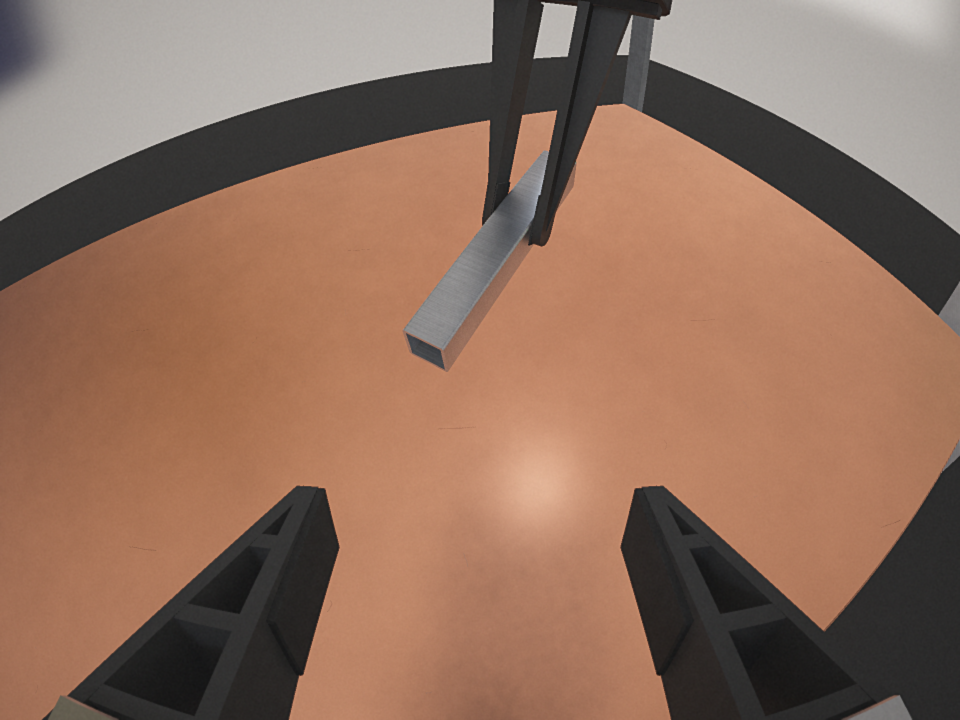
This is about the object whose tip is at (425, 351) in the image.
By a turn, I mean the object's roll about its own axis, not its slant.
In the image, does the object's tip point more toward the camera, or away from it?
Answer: toward

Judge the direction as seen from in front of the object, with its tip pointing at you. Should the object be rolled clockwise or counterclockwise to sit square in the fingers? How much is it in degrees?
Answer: counterclockwise, 5°

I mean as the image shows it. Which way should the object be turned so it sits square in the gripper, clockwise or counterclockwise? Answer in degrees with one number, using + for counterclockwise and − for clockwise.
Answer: 5

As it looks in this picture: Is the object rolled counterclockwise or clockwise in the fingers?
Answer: clockwise

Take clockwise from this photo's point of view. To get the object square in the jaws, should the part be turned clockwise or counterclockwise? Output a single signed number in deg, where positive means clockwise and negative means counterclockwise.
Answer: -5
